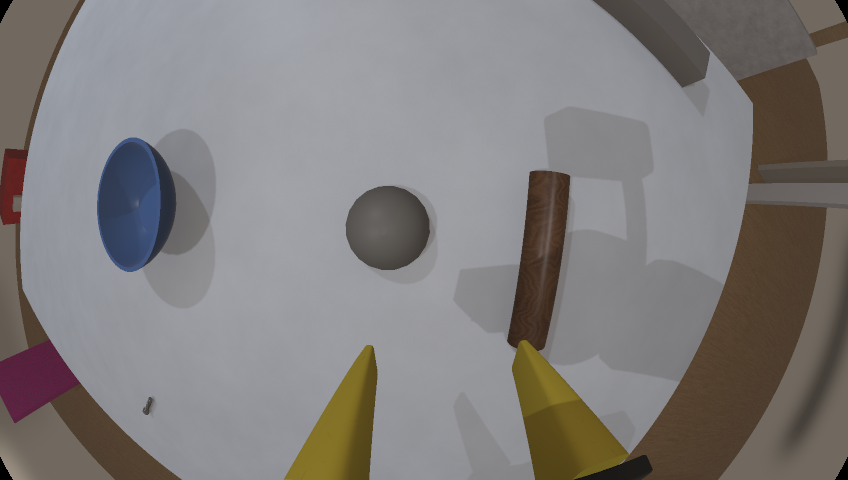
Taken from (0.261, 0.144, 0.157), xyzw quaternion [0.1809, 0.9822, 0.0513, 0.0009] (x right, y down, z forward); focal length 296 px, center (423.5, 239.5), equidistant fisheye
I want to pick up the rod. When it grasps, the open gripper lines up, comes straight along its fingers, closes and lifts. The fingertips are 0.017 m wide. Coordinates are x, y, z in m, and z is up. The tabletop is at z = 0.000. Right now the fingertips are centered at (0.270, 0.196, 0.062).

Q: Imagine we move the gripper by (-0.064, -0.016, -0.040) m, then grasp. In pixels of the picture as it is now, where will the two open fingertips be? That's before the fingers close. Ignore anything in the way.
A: (501, 242) and (591, 241)

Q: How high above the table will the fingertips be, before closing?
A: 0.022 m

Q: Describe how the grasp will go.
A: It slips out of the fingers as they lift.

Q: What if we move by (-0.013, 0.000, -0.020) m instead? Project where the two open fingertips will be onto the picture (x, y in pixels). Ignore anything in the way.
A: (410, 327) and (528, 322)

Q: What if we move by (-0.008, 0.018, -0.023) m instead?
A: (416, 363) and (526, 356)

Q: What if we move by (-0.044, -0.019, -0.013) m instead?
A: (468, 262) and (586, 259)

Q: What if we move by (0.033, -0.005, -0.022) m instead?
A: (312, 347) and (425, 350)

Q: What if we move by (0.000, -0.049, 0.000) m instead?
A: (319, 231) and (473, 230)

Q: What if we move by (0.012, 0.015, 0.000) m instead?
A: (363, 399) and (494, 397)

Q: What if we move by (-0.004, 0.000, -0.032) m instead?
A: (393, 323) and (503, 320)

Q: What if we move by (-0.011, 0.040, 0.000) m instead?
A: (441, 429) and (557, 415)
